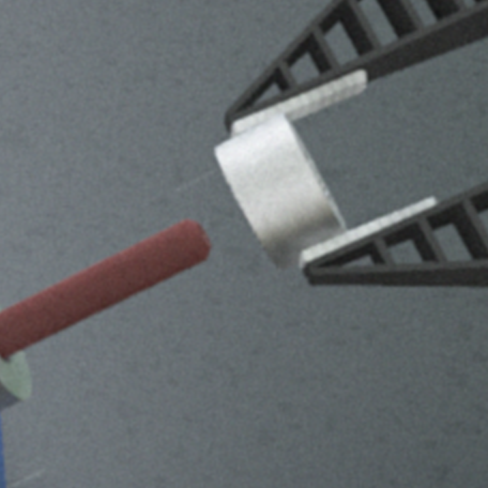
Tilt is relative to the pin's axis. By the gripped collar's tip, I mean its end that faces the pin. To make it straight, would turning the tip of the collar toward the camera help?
No

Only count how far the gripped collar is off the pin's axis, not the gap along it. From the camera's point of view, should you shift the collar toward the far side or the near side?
The near side

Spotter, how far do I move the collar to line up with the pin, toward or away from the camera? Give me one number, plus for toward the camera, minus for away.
+5.7 mm

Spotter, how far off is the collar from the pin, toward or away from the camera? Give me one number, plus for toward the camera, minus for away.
-5.7 mm

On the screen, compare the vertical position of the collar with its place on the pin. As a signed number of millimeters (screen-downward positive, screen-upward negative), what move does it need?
+0.7 mm

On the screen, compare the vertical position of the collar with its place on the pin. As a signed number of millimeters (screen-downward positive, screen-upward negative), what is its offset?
-0.7 mm
